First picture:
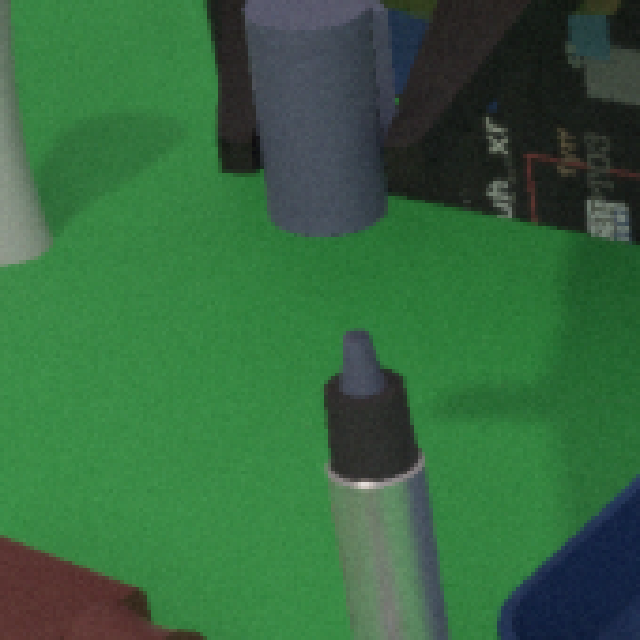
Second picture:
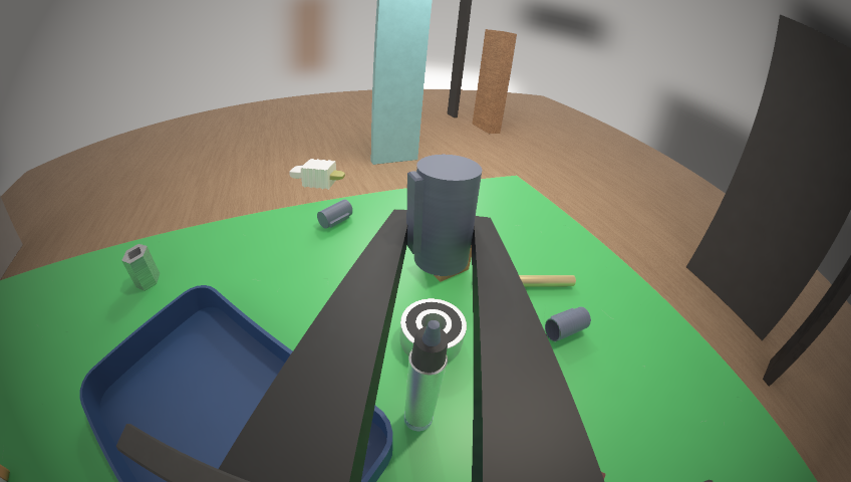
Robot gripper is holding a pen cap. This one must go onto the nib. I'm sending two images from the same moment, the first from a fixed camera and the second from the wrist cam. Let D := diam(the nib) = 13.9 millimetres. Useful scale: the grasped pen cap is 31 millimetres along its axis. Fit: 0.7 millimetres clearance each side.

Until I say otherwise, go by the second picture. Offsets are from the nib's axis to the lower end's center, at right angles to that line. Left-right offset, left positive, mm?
1 mm
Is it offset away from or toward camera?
Away
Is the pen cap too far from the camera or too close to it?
Too far from the camera, by 7 mm.
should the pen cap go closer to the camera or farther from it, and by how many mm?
closer to the camera, 7 mm
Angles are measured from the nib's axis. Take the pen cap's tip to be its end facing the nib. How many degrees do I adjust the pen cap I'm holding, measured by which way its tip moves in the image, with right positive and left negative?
-2°
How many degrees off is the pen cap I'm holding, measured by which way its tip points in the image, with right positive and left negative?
2°
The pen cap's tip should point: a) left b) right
a
